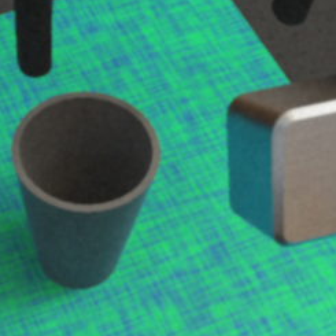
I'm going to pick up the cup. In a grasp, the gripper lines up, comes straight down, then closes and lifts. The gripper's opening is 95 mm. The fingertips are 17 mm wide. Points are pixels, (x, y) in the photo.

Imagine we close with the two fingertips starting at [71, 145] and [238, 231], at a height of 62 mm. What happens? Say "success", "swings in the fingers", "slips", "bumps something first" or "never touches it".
bumps something first
